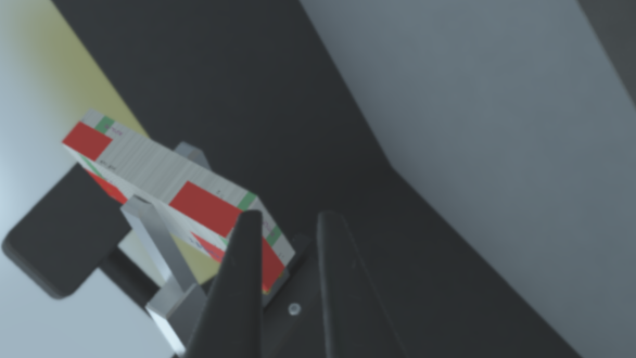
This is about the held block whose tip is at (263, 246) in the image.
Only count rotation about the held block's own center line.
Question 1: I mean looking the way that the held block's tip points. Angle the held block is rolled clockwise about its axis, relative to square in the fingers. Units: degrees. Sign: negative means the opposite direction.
8
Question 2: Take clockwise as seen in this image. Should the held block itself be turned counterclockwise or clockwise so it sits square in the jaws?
Clockwise
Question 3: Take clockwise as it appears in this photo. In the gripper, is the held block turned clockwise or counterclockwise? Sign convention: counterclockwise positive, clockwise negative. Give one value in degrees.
8
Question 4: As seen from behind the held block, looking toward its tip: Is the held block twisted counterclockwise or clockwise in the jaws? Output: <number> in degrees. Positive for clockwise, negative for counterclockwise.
8
